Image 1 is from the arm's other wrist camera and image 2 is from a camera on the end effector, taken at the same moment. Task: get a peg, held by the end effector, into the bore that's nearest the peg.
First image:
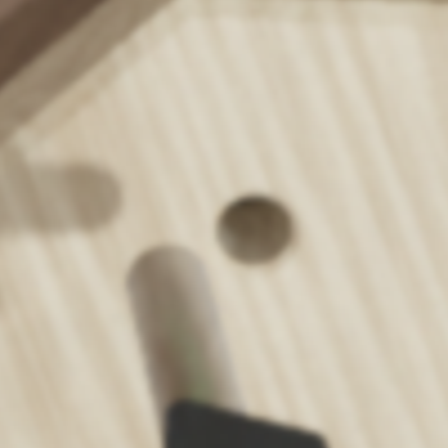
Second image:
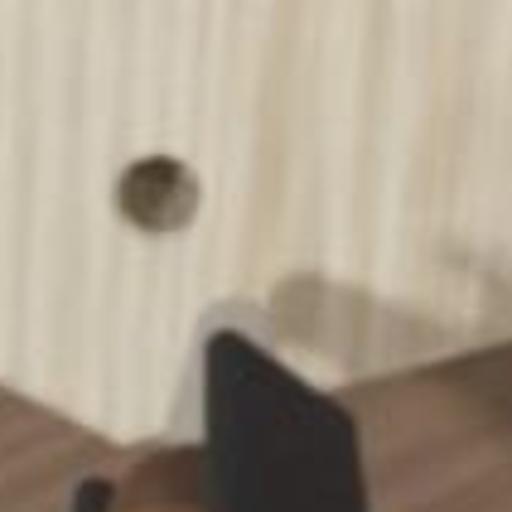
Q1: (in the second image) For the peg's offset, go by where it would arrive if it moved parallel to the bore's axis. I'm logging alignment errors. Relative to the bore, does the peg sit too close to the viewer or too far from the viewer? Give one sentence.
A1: It sits too far from the viewer.

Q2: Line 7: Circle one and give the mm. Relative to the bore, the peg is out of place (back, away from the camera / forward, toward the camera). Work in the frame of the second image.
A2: Back, away from the camera, 5.8 mm

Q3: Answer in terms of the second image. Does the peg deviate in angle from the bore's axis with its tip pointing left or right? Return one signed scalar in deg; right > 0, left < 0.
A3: 4

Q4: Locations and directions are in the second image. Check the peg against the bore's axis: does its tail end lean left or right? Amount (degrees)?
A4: left, 4 degrees

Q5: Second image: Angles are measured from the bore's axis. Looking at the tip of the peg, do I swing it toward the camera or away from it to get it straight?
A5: Toward

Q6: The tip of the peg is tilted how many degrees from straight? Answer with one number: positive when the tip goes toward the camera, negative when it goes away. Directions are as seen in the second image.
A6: -6°
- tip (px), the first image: (166, 279)
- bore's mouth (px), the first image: (254, 233)
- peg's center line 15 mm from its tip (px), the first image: (191, 379)
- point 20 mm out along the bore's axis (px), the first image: (273, 338)
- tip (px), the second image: (235, 338)
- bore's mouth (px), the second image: (159, 197)
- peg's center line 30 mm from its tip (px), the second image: (206, 473)
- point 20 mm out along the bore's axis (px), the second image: (147, 287)
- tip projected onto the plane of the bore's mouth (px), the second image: (238, 268)
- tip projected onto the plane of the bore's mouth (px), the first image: (159, 205)
